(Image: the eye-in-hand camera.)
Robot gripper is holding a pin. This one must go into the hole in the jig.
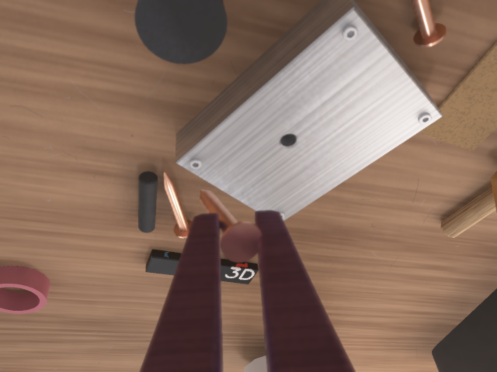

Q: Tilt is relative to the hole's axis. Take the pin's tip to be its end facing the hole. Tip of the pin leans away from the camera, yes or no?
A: Yes

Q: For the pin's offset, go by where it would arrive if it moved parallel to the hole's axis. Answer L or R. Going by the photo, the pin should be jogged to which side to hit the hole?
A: R

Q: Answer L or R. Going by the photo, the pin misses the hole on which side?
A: L

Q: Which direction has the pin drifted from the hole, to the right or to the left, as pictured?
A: It has drifted to the left.

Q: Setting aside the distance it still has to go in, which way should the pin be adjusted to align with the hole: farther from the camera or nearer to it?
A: Farther

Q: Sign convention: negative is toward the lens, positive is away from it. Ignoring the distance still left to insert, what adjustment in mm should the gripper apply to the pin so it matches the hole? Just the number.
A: 6.1

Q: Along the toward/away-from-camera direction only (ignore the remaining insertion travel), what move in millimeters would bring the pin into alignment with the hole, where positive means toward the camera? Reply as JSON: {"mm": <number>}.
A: {"mm": -6.1}

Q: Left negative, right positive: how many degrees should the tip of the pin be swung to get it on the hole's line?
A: 17°

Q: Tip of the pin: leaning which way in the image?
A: Left

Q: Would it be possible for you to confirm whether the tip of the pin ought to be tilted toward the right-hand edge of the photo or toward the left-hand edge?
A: It ought to be tilted toward the right-hand edge.
